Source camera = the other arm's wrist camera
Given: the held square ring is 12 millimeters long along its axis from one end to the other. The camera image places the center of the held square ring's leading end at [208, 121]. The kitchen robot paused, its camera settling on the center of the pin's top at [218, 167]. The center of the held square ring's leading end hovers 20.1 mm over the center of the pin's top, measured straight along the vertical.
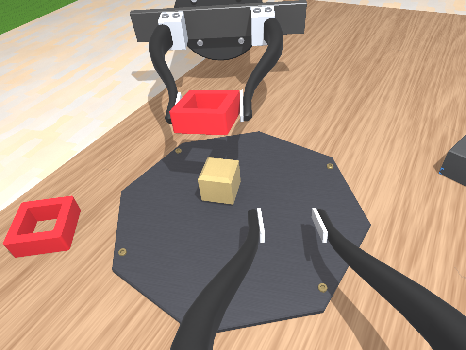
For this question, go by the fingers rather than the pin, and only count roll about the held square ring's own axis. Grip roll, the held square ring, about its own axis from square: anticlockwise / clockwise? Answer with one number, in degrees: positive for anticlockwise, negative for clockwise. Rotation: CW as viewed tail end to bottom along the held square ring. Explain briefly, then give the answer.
Across its bottom, its midline runs from [183, 120] to [235, 122]
Square in the fingers, that would run from [181, 123] to [236, 119]
So it's rolled about 13° clockwise
Answer: -13
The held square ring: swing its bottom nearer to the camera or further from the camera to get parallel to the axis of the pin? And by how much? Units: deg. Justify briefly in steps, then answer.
If it were straight, the held square ring would be seen about 56° from end-on
It's seen about 65° from end-on
Its tail end leans 65 - 56 = 9° further from the camera, so its bottom points nearer to the camera
Answer: further, 9 degrees
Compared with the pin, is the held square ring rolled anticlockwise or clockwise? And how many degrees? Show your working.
Across its bottom, its midline runs from [183, 120] to [235, 122]
Matched to the pin, that would run from [183, 120] to [235, 121]
So it's rolled about 1° clockwise
Answer: clockwise, 1 degree
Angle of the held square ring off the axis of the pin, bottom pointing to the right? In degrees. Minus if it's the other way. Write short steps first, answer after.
Bottom at [208, 121]
10 mm back along its center line: [206, 104]
If it were straight, that would be at [206, 105]
The difference has a component of 0.2 px to the left
At about 1.84 px/mm, that's 0.2 / 1.84 = 0.1 mm
Its tail end leans asin(0.1 / 10) = 1° that way, so its bottom points to the right
Answer: 1
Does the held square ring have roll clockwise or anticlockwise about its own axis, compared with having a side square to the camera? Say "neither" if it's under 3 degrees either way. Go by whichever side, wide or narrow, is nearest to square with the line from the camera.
clockwise
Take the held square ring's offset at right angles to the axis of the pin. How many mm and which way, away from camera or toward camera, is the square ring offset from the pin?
17.0 mm away from the camera.
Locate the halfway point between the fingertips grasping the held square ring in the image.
[208, 119]
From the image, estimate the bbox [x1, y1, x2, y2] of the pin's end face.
[201, 157, 234, 178]
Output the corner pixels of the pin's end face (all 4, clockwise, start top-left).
[209, 157], [234, 160], [228, 178], [201, 175]
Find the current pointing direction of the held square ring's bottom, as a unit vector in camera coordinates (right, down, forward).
[0.10, 0.82, 0.57]
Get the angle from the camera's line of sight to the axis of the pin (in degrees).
49 degrees
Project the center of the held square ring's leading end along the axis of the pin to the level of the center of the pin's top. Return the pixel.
[212, 149]
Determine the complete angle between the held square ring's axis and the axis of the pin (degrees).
8 degrees
